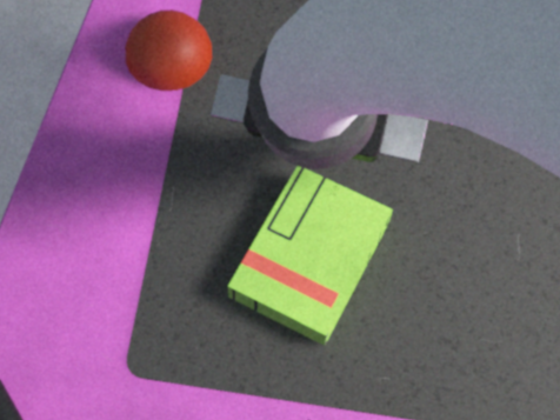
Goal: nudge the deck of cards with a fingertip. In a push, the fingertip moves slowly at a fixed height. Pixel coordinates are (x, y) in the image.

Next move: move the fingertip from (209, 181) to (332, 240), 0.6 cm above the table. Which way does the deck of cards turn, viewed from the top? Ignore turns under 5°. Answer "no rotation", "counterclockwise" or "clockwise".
clockwise
